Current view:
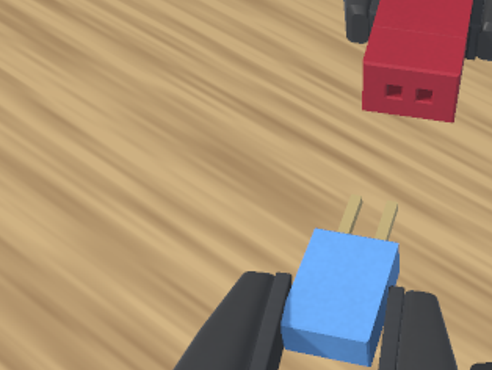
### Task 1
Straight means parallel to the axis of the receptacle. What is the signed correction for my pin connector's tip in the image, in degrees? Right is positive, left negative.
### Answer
-5°

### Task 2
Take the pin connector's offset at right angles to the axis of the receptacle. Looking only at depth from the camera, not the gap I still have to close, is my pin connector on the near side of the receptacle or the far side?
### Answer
It's on the near side.

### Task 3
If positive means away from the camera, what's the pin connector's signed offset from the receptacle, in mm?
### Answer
-6.0 mm

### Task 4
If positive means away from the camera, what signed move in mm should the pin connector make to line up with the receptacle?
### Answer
+6.0 mm

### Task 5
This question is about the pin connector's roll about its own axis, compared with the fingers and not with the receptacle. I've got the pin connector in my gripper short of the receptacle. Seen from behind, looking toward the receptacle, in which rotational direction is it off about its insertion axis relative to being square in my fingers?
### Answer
Counter-clockwise

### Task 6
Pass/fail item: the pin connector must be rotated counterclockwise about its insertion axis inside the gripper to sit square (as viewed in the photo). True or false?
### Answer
False

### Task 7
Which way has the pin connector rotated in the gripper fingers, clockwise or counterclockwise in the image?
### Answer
Counterclockwise

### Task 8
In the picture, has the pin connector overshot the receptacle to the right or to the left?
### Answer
It has overshot to the left.

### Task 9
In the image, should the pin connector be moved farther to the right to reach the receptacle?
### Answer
Yes
